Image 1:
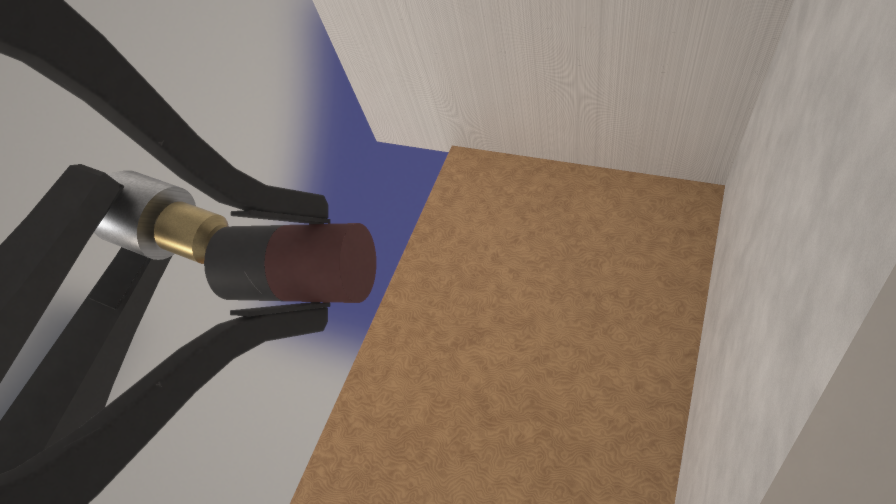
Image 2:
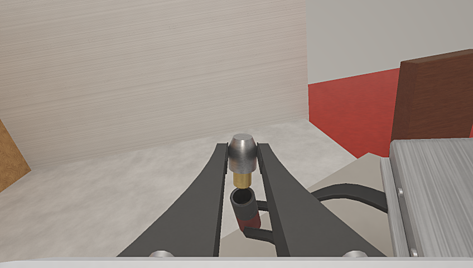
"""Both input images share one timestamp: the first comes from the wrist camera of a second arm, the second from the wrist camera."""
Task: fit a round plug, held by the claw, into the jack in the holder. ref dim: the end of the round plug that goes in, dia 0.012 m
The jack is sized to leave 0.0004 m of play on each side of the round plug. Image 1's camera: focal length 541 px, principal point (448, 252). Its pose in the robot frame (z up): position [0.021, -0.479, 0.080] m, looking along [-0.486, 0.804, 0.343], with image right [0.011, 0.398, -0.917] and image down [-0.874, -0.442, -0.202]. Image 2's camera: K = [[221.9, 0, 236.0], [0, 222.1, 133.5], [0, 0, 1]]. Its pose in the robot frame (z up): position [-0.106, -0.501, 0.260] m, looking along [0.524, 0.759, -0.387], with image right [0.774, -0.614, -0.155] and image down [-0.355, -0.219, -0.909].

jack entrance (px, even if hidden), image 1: (231, 263)
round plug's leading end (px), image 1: (217, 241)
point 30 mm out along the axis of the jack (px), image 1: (128, 263)
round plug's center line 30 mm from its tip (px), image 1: (115, 203)
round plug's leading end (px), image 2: (242, 185)
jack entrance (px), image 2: (242, 196)
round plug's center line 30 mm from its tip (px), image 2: (242, 143)
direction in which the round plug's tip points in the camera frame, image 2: [0.00, 0.94, 0.34]
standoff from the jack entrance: 4.4 mm
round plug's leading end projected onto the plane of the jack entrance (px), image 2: (243, 190)
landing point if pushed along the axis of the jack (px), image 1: (233, 241)

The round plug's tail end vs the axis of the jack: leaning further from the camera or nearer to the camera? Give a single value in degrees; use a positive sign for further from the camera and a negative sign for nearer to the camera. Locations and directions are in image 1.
-4.1

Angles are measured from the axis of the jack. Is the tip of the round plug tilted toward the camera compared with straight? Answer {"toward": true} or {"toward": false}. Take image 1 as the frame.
{"toward": false}

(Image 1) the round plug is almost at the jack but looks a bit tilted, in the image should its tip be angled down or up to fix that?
its tip should be angled up.

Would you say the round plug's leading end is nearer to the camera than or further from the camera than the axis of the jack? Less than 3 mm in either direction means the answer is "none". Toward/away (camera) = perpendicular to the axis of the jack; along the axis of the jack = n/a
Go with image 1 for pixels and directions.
none
